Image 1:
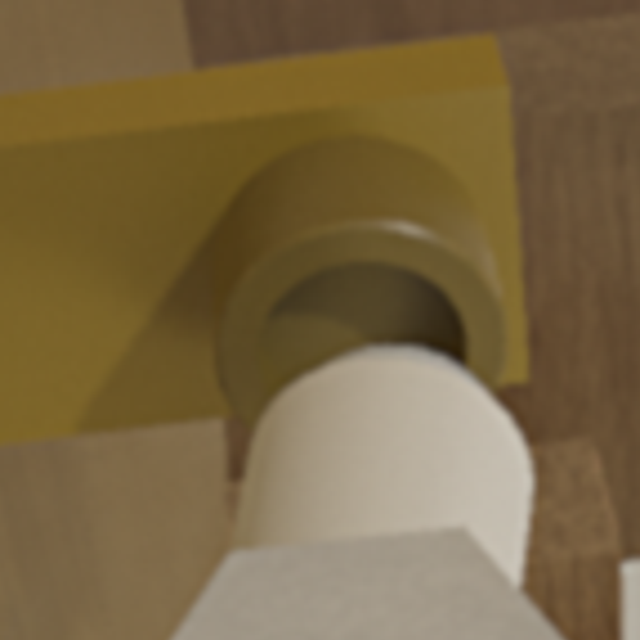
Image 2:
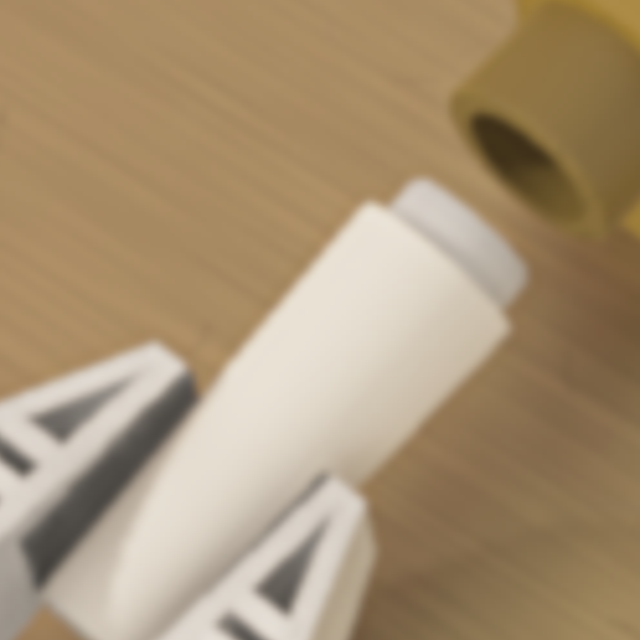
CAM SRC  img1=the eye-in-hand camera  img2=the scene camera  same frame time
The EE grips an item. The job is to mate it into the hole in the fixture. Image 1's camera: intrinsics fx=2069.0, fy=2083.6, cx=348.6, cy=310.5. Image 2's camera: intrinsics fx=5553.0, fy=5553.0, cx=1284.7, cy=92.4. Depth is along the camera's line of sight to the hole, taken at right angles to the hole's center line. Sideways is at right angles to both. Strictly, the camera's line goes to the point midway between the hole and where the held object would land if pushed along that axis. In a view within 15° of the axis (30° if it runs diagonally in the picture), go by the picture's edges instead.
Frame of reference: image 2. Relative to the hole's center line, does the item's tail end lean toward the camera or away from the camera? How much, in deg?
10 degrees away
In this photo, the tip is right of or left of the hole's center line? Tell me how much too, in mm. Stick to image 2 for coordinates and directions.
0.4 mm right
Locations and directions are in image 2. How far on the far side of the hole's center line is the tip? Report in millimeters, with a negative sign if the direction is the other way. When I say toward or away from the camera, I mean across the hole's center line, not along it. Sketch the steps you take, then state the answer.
Image 2: tip at [473, 228], hole at [527, 167]
Image 1: tip at [396, 435], hole at [362, 353]
Let g be the gap along the axis, d the offset away from image 2's camera, and s the offset to the right in image 2
s ≈ 0.4 mm
In image 2 it looks 9.0 mm out along the axis: 0.95 g + 0.33 d = 9.0
In image 1 it looks 1.8 mm across the axis (right is positive): -0.93 d - 0.38 s = 1.8
Solving: g = 10.2 mm, d = -2.1 mm
Final answer: -2.1
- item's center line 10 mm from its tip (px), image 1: [384, 512]
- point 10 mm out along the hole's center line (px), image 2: [468, 229]
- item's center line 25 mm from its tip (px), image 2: [321, 396]
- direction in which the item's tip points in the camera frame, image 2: [0.63, -0.73, 0.25]
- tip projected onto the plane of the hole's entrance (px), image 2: [534, 165]
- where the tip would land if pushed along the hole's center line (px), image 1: [386, 362]
